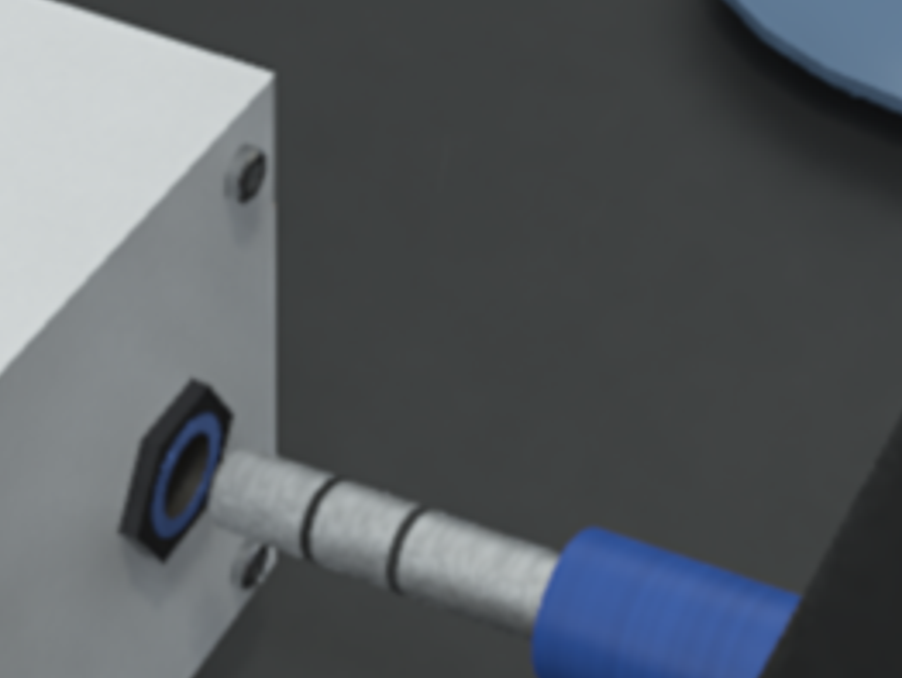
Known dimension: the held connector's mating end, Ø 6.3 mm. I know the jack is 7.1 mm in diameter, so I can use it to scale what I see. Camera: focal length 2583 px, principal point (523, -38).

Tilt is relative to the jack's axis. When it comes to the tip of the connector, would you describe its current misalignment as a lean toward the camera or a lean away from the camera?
Away

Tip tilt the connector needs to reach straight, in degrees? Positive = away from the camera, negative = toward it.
-10.0°

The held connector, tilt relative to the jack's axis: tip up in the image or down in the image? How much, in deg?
1.5 degrees down

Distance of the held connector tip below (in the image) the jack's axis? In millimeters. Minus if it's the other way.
-0.4

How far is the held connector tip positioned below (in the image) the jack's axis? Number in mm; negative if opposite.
-0.4

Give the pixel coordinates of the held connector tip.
(225, 484)

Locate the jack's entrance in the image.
(186, 475)

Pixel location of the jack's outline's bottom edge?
(168, 519)

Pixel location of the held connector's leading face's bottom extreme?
(214, 512)

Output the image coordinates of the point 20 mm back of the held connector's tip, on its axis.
(451, 564)

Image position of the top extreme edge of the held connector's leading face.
(235, 456)

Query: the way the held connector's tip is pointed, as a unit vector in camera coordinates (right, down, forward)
[-0.86, -0.19, 0.47]

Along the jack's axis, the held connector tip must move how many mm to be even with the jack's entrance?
3.4 mm

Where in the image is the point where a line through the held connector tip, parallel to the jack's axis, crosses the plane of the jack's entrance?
(186, 469)

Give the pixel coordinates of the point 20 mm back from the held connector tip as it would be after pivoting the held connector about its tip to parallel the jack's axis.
(464, 577)

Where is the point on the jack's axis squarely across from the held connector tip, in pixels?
(225, 490)
